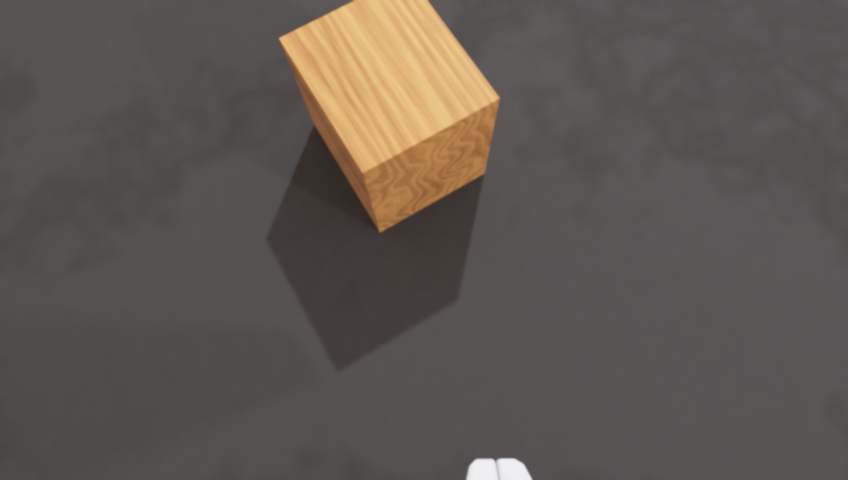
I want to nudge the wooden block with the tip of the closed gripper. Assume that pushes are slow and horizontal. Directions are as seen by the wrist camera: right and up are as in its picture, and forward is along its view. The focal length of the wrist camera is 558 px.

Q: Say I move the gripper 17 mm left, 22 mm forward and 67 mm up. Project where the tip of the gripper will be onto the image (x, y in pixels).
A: (400, 105)

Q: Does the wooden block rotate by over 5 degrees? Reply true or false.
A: false
